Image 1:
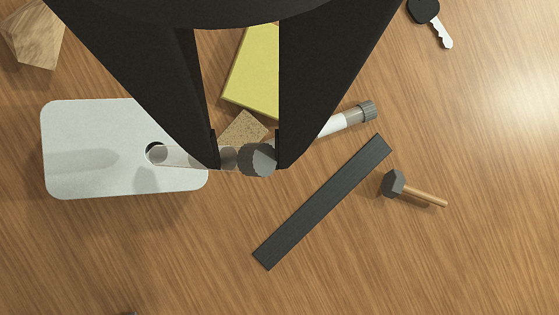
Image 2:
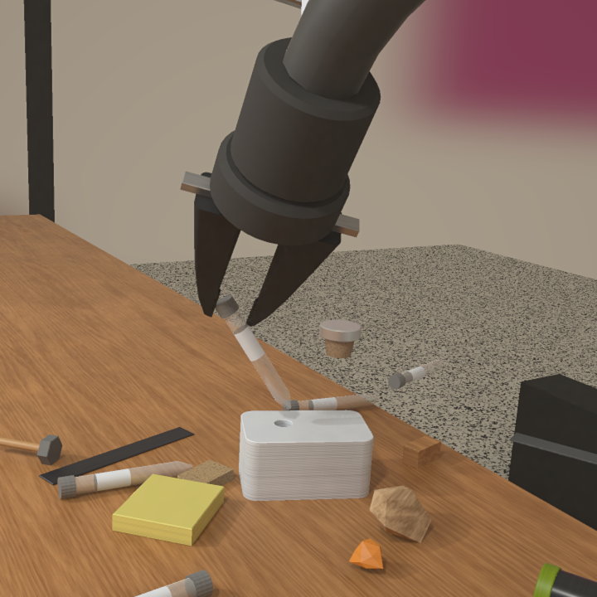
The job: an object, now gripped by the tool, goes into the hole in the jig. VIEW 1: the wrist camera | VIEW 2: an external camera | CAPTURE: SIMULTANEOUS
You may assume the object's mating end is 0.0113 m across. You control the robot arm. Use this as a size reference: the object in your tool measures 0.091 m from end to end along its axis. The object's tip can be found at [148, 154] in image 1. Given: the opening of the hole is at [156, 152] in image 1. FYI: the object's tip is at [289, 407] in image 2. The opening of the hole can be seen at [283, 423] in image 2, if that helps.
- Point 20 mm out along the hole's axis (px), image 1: [155, 155]
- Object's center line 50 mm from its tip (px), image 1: [204, 157]
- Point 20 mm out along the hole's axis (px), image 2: [284, 396]
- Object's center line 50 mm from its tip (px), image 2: [253, 350]
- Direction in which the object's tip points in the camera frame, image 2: [0.48, 0.82, 0.29]
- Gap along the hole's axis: 11 mm
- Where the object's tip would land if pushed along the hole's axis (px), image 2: [288, 422]
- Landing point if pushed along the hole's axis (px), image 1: [149, 153]
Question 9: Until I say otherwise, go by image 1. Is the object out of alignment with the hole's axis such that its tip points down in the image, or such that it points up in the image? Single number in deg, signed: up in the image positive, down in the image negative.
-1
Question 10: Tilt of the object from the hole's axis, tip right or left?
Left
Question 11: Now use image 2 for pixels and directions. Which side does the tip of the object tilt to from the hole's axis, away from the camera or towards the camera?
Away
